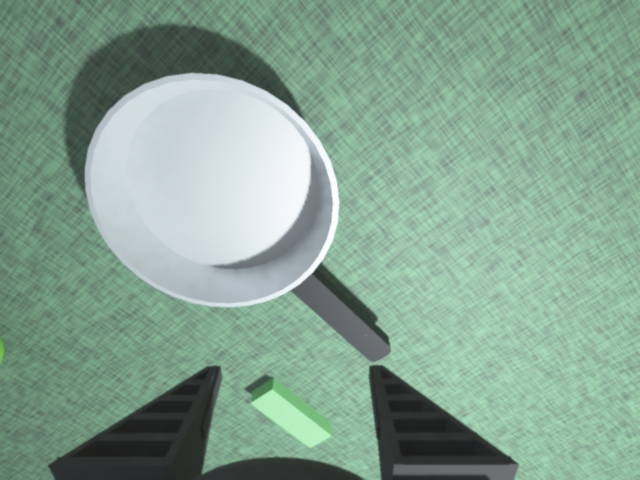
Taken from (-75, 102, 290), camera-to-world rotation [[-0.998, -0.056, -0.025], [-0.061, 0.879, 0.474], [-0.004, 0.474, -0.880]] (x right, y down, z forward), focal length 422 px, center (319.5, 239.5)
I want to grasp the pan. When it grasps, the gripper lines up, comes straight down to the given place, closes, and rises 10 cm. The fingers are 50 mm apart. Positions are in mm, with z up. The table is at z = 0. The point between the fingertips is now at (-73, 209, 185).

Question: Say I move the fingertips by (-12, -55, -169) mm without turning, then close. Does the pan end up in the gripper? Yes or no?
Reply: No

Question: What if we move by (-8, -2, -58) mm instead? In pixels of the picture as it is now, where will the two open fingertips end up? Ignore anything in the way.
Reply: (265, 274) and (374, 273)

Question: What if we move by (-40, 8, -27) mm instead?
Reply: (334, 340) and (457, 340)
